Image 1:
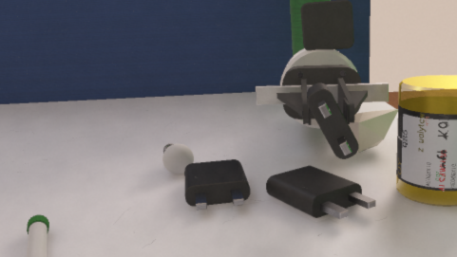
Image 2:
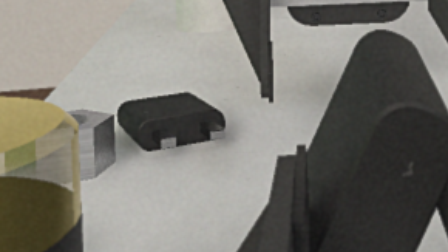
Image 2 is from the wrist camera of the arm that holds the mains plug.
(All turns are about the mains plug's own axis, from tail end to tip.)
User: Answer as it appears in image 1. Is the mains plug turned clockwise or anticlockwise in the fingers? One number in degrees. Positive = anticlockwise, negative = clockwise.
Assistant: 27.3

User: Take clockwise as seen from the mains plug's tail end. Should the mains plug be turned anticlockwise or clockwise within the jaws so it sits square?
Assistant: anticlockwise

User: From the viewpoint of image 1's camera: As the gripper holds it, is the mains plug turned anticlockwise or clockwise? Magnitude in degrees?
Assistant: anticlockwise, 27.3°
